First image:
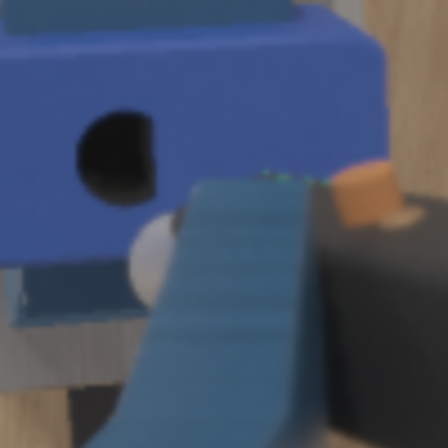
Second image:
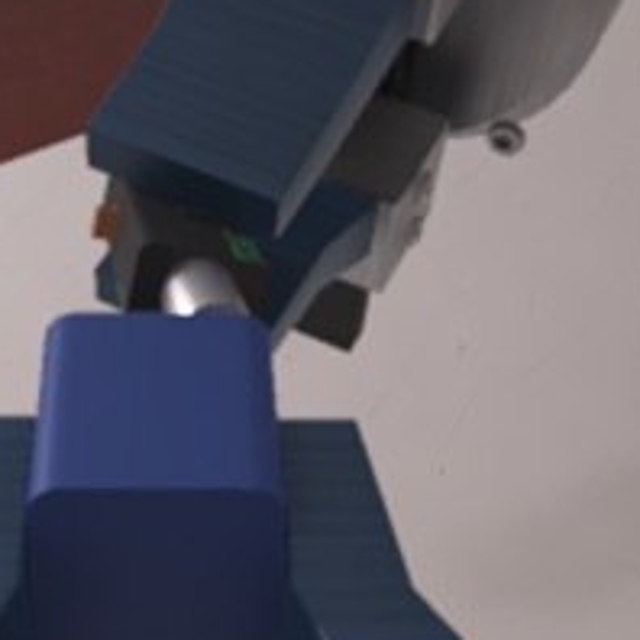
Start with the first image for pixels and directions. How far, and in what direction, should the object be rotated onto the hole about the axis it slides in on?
13 degrees clockwise

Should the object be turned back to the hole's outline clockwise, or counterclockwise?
clockwise

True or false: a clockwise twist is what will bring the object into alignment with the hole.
True

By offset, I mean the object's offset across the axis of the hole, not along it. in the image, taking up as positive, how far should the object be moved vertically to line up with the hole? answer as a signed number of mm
+4.5 mm

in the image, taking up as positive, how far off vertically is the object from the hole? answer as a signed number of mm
-4.5 mm

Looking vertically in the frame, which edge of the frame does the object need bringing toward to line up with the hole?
The top edge

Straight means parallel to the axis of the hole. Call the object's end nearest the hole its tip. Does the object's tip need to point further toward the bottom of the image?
No

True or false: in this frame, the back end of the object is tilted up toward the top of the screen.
True

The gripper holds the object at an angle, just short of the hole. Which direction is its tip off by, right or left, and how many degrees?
Left, 17 degrees

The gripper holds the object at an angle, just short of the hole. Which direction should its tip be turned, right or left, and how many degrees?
Right, 17 degrees

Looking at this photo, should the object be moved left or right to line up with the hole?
It should be moved left.
